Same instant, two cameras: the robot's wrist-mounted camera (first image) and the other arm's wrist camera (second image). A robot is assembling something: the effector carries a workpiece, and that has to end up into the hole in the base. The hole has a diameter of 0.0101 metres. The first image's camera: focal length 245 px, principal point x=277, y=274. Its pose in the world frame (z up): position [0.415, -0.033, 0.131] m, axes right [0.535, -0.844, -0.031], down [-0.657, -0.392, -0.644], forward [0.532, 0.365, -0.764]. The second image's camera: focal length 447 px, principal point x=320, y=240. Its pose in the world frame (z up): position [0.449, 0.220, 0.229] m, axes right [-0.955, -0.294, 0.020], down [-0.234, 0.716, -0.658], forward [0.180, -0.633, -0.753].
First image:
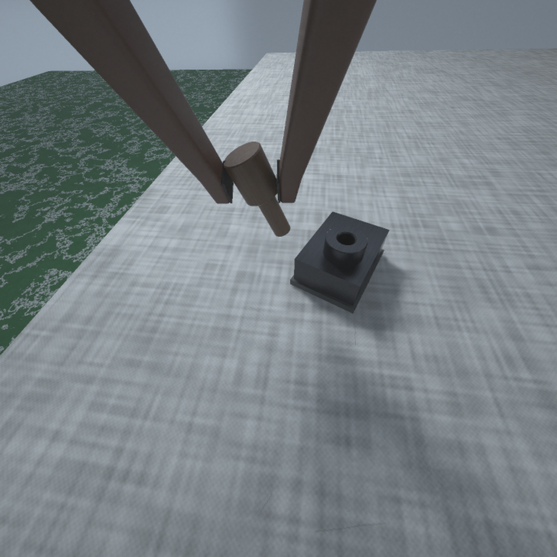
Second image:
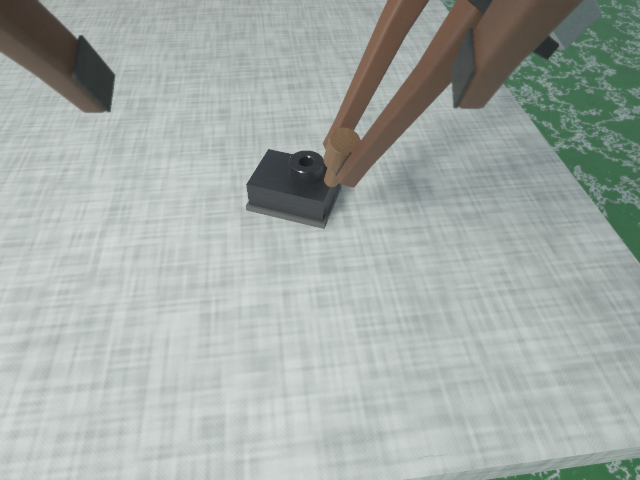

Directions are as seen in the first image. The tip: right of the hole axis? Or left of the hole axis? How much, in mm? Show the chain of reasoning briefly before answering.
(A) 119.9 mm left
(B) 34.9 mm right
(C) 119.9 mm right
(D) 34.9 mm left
Tip at x=282, y=230, hole at x=346, y=238
Gap along the axis ≈ 12.5 mm
Pushed straight in, it lands at x=282, y=247
Its miss has a component of 62.2 px left
Scale that way ≈ 1.78 px/mm
Offset = 62.2 / 1.78 = 34.9 mm
Final answer: D
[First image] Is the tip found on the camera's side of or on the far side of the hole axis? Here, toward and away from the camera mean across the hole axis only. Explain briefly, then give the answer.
The first image: tip at x=282, y=230, hole at x=346, y=238
The second image: tip at x=331, y=180, hole at x=306, y=160
Let g be the gap along the axis, d the offset away from the first image's camera, and s the offset to the right in the first image
s ≈ -35.0 mm
In the first image it looks -2.2 mm out along the axis: 0.76 g + 0.64 d + 0.1 s = -2.2
In the second image it looks 15.2 mm across the axis (right is positive): -1.0 d - 0.07 s = 15.2
Solving: g = 12.4 mm, d = -12.8 mm
Final answer: camera's side
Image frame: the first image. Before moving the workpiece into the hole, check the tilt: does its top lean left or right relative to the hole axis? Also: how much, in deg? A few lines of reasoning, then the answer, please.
Tip at x=282, y=230
30 mm back along its center line: x=256, y=181
If it were straight, that would be at x=281, y=175
The difference has a component of 24.1 px left
At about 2.28 px/mm, that's 24.1 / 2.28 = 10.6 mm
Its top leans asin(10.6 / 30) = 21° that way, so its tip points right
Final answer: left, 21°
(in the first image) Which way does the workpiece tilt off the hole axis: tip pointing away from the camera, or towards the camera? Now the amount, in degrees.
away, 6°
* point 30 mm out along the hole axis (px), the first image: x=358, y=191
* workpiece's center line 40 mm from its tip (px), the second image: x=344, y=144
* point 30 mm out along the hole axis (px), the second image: x=306, y=123
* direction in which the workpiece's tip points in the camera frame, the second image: [-0.14, 0.35, 0.92]
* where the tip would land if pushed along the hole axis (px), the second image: x=330, y=195
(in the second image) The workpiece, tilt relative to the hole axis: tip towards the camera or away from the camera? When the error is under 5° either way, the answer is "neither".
away
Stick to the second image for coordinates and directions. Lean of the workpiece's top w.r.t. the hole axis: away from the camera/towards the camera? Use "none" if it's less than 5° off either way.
towards
